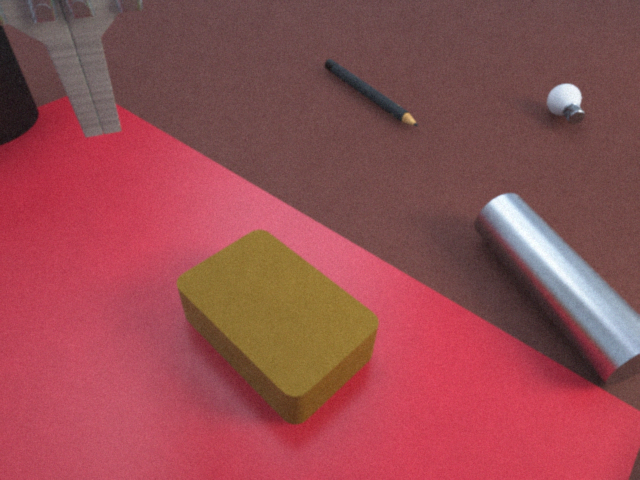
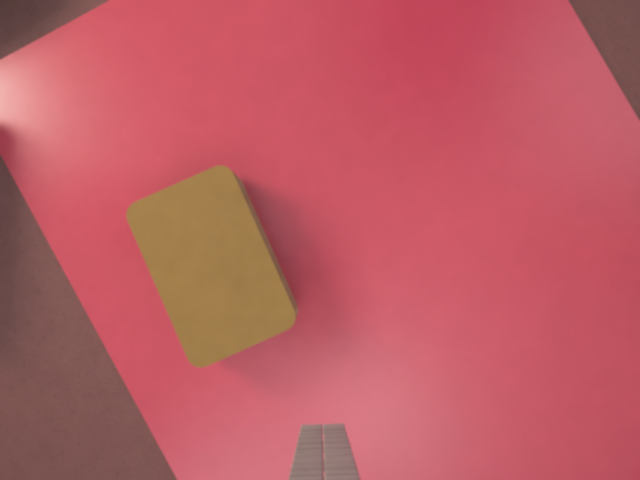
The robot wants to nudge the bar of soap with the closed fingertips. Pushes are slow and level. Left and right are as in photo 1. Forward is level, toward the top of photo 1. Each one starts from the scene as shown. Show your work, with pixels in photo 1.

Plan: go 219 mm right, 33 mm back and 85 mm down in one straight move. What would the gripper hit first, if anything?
Path of the gripper's tip: (101, 123) to (597, 331)
Height above the table: 92 mm to 7 mm
After 208 mm, a finger hits the steel rod at (567, 317).
Answer: The steel rod

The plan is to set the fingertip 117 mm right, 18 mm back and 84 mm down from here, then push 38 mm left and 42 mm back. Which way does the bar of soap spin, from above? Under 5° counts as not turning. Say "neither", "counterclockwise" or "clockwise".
Center of mass: (275, 316)
Path: (379, 300) to (298, 377)
Looking along the push, its line passes 28 mm left of the center of mass.
Pushing on the left turns it clockwise.
Answer: clockwise

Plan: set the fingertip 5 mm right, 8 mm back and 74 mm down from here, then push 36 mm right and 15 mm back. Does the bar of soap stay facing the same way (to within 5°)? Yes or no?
Center of mass: (275, 316)
Path: (149, 265) to (219, 291)
Looking along the push, its line passes 1 mm right of the center of mass.
That leaves almost no lever to turn it.
Answer: Yes

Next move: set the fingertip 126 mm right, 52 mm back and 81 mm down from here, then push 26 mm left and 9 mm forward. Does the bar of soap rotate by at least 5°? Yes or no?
Center of mass: (275, 316)
Path: (407, 359) to (347, 340)
The line of the push goes through the center of mass.
That leaves almost no lever to turn it.
Answer: No

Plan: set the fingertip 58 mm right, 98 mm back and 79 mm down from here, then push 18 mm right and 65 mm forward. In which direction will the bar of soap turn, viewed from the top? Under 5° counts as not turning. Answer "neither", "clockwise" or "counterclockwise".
Center of mass: (275, 316)
Path: (239, 464) to (295, 318)
Looking along the push, its line passes 9 mm right of the center of mass.
Pushing on the right turns it counterclockwise.
Answer: counterclockwise
